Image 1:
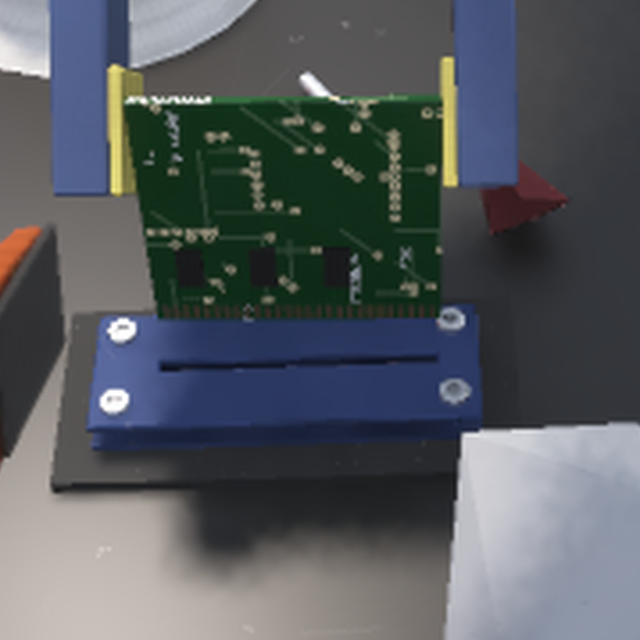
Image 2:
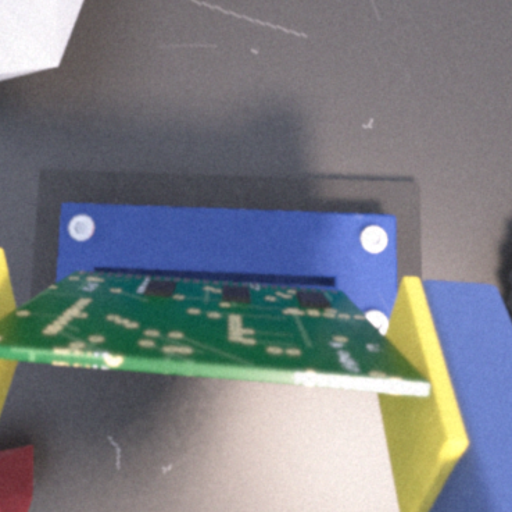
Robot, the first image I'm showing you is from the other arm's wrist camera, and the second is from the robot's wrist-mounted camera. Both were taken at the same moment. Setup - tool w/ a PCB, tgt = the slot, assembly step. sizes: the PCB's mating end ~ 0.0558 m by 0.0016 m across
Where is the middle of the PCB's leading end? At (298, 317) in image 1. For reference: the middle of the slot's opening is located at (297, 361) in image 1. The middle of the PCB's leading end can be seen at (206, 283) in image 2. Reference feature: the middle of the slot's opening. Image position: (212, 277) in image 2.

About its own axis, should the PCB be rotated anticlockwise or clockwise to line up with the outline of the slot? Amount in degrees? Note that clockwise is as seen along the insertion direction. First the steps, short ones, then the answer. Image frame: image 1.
Across its leading end, its midline runs from (162, 317) to (437, 316)
Matched to the slot, that would run from (162, 320) to (436, 313)
So it's rolled about 2° clockwise
Final answer: anticlockwise, 2°

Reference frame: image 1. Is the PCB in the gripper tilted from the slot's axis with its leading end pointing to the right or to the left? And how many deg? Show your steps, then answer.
Leading end at (298, 317)
50 mm back along its center line: (283, 121)
If it were straight, that would be at (278, 128)
The difference has a component of 6.3 px to the right
At about 5.71 px/mm, that's 6.3 / 5.71 = 1.1 mm
Its rear end leans asin(1.1 / 50) = 1° that way, so its leading end points to the left
Final answer: left, 1°

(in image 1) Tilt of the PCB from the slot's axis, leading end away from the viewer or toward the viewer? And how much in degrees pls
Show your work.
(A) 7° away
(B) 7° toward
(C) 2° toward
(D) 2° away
Leading end at (298, 317)
50 mm back along its center line: (283, 121)
If it were straight, that would be at (278, 128)
The difference has a component of 6.2 px away from the viewer
At about 3.8 px/mm, that's 6.2 / 3.8 = 1.6 mm
Its rear end leans asin(1.6 / 50) = 2° that way, so its leading end points toward the viewer
Final answer: C

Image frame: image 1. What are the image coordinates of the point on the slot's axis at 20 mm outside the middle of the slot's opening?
(290, 295)

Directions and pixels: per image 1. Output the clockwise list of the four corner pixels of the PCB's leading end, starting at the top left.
(162, 314), (436, 313), (437, 319), (162, 320)

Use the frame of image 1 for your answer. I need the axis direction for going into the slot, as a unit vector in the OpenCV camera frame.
[0.02, 0.66, 0.75]

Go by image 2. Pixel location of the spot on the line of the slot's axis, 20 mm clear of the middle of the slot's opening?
(212, 290)

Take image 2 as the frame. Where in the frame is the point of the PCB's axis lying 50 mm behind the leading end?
(192, 355)

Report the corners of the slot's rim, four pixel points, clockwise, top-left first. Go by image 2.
(93, 267), (334, 277), (334, 287), (93, 276)

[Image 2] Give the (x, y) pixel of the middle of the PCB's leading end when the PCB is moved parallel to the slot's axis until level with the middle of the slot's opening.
(207, 274)

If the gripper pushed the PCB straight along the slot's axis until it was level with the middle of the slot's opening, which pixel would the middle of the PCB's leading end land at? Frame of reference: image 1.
(304, 362)
